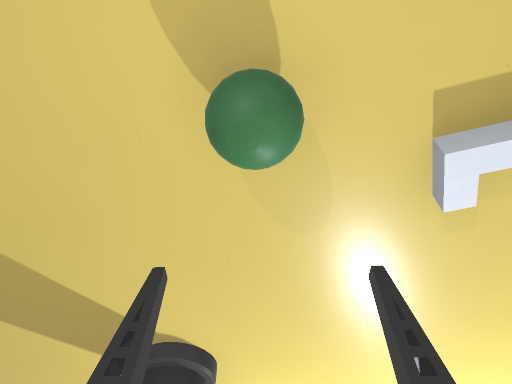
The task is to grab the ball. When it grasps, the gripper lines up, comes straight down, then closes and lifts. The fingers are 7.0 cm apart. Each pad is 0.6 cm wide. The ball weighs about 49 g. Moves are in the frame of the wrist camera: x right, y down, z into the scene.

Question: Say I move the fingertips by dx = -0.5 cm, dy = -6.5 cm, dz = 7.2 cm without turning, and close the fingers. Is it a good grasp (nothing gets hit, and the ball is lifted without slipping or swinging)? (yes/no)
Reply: yes

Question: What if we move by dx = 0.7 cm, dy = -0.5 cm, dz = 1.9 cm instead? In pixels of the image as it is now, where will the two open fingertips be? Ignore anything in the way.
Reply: (195, 249) and (373, 248)

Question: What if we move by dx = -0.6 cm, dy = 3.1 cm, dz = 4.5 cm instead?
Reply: (177, 317) and (327, 316)

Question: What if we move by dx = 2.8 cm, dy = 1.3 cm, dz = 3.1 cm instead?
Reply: (249, 285) and (413, 284)
